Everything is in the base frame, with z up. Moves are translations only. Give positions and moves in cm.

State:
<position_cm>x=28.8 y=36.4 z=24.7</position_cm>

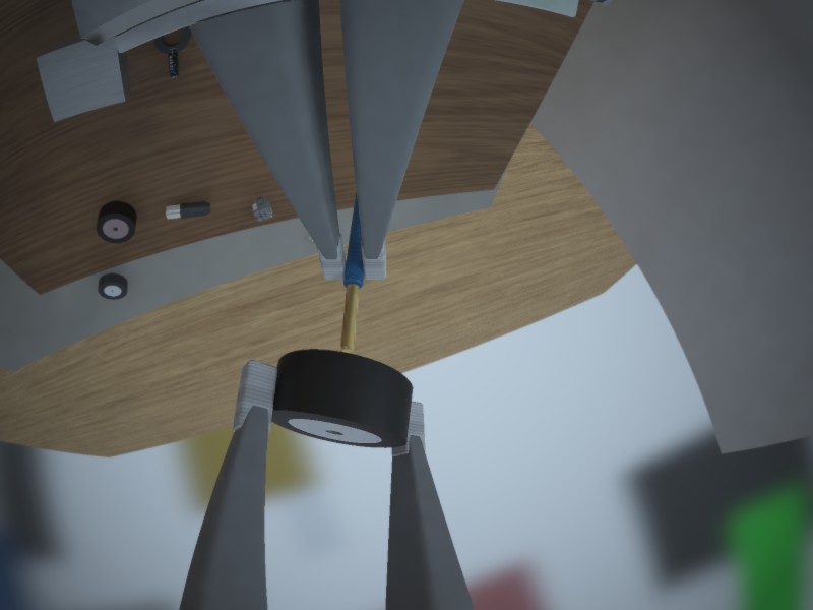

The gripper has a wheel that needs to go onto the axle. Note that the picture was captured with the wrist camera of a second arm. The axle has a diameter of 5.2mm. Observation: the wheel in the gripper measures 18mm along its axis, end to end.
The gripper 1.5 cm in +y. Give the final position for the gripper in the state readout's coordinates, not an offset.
x=28.8 y=37.9 z=24.7
